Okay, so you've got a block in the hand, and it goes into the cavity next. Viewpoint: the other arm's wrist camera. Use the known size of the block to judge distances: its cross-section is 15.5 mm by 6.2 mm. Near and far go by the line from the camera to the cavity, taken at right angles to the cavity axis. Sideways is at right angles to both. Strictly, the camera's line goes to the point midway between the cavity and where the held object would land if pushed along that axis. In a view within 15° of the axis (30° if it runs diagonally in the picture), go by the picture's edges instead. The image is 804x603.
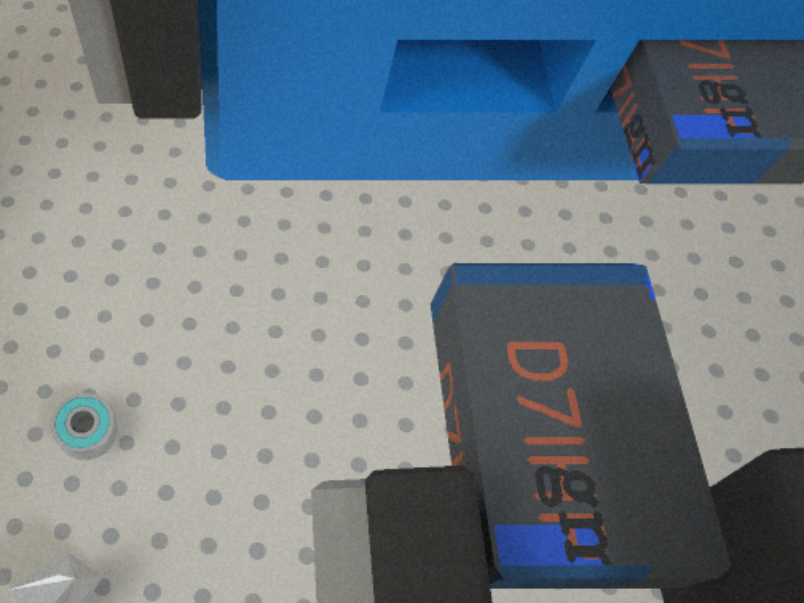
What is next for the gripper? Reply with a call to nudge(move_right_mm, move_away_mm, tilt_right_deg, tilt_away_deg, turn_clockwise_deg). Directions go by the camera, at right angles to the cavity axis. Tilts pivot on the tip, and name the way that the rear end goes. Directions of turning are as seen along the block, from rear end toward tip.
nudge(-0.8, 0.3, 0, 0, 0)
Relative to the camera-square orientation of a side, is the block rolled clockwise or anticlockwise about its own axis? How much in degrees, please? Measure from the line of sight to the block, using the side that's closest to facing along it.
26° clockwise
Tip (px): (531, 278)
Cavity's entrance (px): (481, 78)
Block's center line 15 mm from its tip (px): (567, 451)
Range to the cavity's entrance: 7.9 cm
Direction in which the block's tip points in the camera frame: [0.00, -0.90, 0.43]
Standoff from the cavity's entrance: 23.2 mm
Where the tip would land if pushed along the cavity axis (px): (489, 73)
